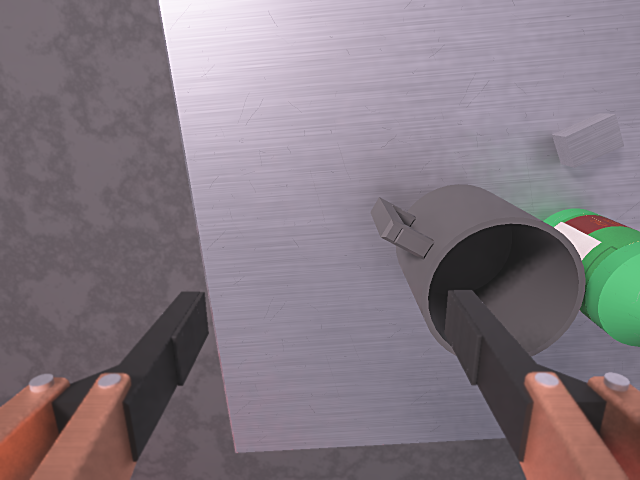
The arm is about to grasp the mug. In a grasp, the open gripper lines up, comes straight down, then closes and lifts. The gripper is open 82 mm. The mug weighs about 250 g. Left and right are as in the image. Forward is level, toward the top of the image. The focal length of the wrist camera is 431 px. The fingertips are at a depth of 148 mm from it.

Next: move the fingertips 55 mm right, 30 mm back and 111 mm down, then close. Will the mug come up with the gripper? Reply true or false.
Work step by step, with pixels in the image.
Open fingertips: [348, 272] and [483, 271]
Their height above the table: 61 mm
Way in: clear.
The fingers overlap it by 30 mm from their tips.
Width at the pads: 4 mm
Once gripped, the pads press on it head-on.
Weight: about 250 g
Center of mass: [464, 256], 37 mm horizontally from the middle of where it's gripped
The pads can hold that.
Answer: true
